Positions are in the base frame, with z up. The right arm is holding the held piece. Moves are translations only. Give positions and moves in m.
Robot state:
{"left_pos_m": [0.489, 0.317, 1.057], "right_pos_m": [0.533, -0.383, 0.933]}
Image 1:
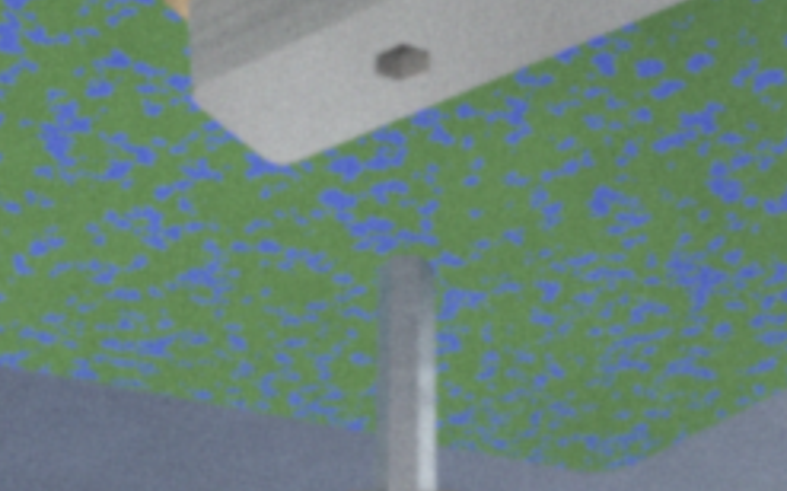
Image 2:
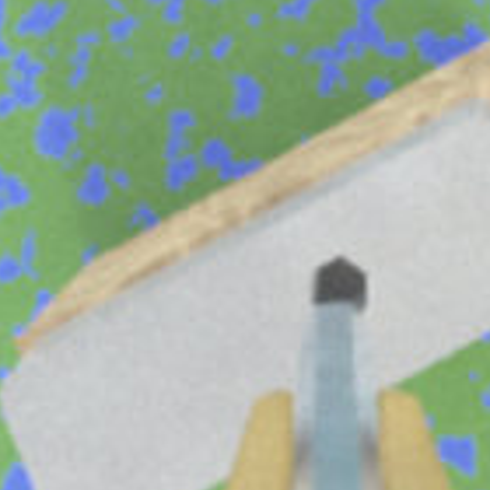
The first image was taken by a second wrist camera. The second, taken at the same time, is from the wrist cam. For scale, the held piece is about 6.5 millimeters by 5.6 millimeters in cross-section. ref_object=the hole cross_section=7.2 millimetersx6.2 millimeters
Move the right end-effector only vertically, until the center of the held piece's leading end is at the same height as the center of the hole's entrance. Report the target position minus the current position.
[0.000, 0.000, -0.026]

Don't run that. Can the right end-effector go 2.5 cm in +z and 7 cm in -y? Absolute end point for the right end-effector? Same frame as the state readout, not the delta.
[0.533, -0.453, 0.958]
